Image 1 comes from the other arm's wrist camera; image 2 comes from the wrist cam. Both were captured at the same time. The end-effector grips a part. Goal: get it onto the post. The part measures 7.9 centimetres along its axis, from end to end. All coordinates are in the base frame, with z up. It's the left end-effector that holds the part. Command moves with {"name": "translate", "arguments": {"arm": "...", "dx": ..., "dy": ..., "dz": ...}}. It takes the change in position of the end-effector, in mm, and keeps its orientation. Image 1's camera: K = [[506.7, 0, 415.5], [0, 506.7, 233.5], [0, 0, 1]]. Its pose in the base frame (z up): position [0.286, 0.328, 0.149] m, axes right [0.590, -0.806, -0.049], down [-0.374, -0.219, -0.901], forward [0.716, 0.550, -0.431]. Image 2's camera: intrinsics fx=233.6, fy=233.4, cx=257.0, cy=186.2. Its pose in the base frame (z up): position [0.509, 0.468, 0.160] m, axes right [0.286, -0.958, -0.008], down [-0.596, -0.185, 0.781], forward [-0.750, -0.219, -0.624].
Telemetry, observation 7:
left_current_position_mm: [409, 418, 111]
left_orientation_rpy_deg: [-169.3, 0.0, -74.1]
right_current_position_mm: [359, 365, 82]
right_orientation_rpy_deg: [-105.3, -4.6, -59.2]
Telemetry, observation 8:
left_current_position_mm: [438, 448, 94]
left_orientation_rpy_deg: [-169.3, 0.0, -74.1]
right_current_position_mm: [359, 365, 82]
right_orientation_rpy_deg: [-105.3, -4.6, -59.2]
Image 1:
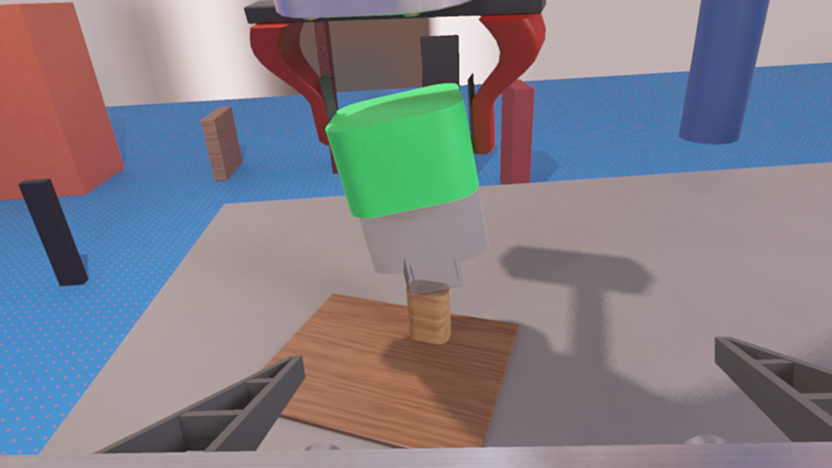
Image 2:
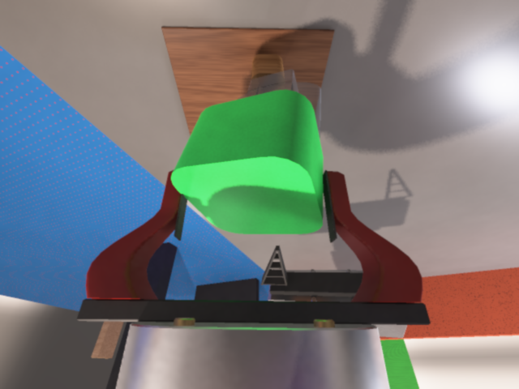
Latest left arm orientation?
[-169.3, 0.0, -74.1]

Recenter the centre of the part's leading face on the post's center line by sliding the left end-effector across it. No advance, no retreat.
{"name": "translate", "arguments": {"arm": "left", "dx": -1, "dy": 4, "dz": 0}}

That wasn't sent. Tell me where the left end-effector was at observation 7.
[409, 418, 111]

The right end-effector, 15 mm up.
{"name": "translate", "arguments": {"arm": "right", "dx": 0, "dy": 0, "dz": 15}}
